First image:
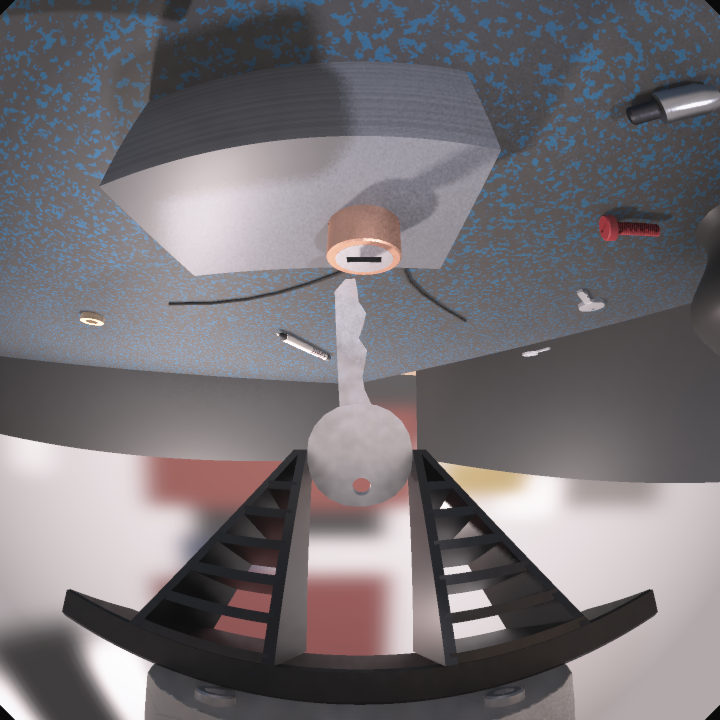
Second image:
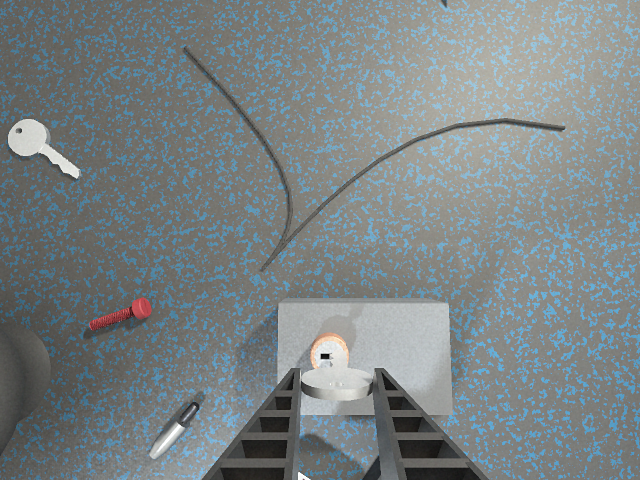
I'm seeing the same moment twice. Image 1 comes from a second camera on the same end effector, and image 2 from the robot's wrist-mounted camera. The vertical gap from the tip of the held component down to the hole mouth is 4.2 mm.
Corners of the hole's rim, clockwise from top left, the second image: (320, 353), (338, 353), (338, 359), (320, 359)
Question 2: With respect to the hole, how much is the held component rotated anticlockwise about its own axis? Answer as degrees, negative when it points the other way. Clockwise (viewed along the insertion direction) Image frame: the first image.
0
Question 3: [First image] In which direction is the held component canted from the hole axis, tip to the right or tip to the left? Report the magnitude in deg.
3 degrees left
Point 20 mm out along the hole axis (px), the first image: (364, 342)
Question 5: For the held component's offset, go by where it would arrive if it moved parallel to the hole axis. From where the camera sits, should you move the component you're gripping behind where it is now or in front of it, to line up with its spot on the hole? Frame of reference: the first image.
In front
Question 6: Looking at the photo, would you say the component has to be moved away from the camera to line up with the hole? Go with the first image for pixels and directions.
No
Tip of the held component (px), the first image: (350, 280)
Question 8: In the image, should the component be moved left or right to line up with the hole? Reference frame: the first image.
Right
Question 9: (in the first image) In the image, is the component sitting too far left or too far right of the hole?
Left
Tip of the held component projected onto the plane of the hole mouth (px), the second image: (336, 350)
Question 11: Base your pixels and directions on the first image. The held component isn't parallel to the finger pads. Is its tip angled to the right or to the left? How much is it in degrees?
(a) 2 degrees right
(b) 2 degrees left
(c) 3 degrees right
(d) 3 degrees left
d
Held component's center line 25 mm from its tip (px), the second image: (337, 368)
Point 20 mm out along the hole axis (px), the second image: (331, 369)
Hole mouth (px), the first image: (364, 259)
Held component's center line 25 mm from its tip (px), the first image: (355, 386)
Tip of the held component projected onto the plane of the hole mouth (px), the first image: (350, 264)
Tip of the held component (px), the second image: (337, 352)
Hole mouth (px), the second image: (329, 356)
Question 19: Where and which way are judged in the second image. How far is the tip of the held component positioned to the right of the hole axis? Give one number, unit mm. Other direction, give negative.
3
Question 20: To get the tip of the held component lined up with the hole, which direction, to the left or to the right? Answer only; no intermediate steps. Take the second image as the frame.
Left
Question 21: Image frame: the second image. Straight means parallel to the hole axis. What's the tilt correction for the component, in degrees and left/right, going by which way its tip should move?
3° left
